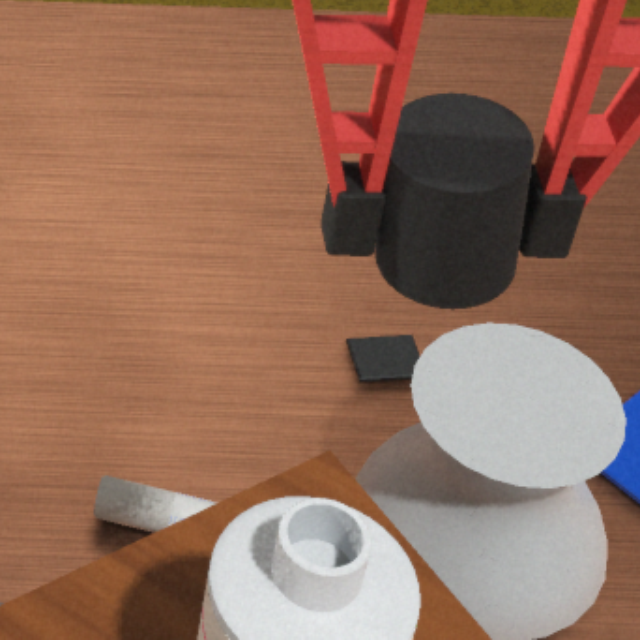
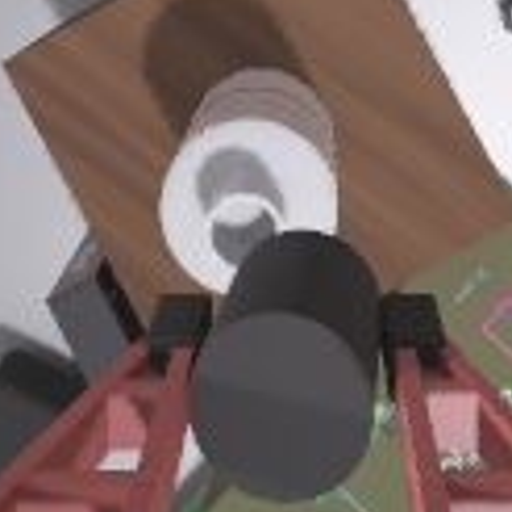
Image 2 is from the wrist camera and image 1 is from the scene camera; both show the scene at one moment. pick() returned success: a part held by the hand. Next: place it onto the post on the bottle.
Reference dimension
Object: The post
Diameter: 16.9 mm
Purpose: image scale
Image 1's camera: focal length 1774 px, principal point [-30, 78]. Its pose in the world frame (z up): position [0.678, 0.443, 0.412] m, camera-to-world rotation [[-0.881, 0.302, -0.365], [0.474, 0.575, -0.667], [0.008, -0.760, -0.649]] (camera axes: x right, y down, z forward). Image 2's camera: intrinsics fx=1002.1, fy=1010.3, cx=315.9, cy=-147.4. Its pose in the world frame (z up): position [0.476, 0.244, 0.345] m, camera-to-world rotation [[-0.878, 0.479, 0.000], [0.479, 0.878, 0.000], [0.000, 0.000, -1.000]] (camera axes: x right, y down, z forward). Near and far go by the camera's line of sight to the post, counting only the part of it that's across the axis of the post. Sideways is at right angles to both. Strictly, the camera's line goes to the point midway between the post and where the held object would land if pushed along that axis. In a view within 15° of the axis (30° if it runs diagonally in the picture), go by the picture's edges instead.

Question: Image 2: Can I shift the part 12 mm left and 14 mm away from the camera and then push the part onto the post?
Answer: No. Swing the part's tail end 6° right, pivoting on its leading end. Then make that move, and slide it straight on.
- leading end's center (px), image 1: [445, 258]
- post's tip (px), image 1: [325, 535]
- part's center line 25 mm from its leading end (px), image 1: [457, 149]
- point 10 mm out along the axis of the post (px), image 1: [333, 502]
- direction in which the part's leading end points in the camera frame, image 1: [0.10, 0.75, 0.65]
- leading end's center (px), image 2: [305, 306]
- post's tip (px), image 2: [244, 234]
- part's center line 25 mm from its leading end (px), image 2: [281, 399]
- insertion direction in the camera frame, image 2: [0.00, 0.00, 1.00]
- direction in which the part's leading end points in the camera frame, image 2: [0.11, -0.01, 0.99]
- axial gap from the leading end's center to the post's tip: 60 mm
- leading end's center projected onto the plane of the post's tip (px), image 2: [308, 174]
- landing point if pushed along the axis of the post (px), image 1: [386, 481]
